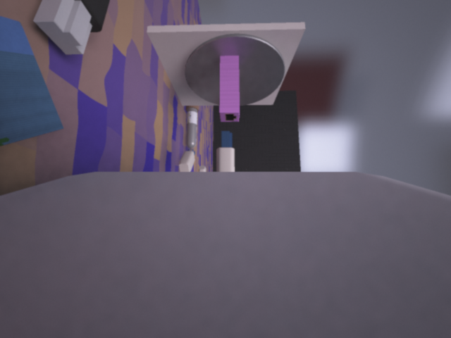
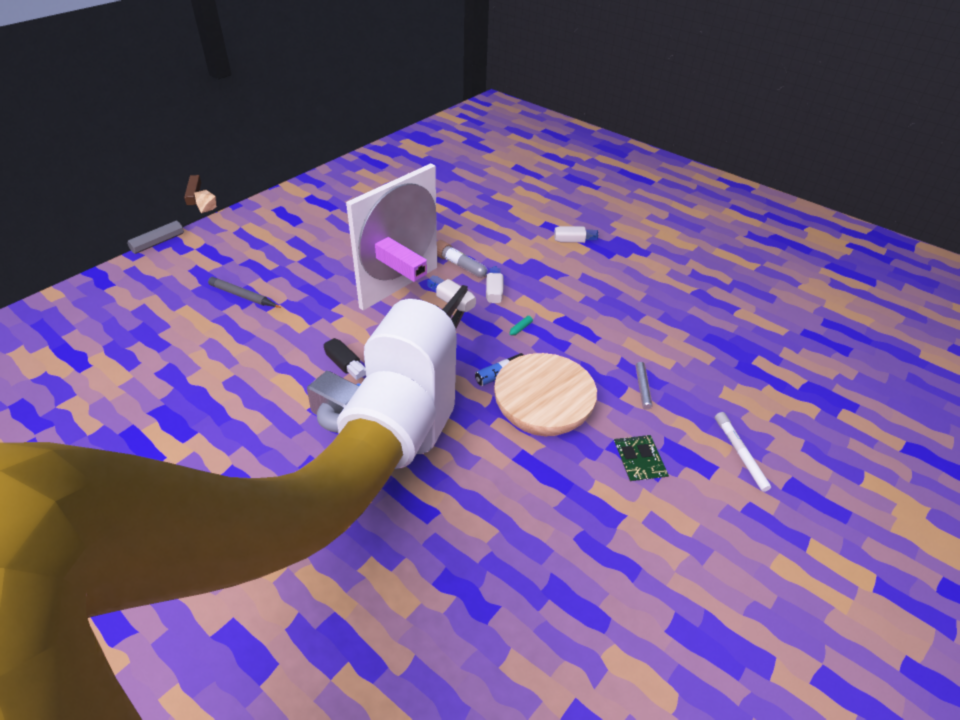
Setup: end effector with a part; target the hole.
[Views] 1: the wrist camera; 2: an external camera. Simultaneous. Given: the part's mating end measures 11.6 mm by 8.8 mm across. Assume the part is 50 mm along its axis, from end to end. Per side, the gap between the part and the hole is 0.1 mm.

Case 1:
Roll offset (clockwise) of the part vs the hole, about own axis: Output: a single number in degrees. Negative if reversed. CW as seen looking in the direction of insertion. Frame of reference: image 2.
1
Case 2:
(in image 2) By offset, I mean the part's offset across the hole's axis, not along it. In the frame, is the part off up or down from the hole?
down
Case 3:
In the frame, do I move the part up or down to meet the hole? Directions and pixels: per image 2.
up
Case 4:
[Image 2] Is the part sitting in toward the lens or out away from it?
out
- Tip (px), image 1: (225, 133)
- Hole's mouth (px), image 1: (229, 117)
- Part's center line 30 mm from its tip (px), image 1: (225, 168)
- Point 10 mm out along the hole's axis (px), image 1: (229, 128)
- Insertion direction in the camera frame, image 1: [0.00, -0.98, 0.19]
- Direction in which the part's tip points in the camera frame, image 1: [0.00, -0.98, 0.19]
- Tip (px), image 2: (431, 280)
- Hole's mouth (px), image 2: (420, 270)
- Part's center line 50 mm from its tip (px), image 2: (470, 304)
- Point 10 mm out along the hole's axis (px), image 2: (427, 275)
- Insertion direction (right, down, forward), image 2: [-0.73, -0.49, 0.48]
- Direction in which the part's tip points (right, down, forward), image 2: [-0.73, -0.49, 0.48]
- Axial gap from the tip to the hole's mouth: 15 mm
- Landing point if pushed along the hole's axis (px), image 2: (420, 274)
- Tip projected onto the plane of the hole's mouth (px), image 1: (225, 117)
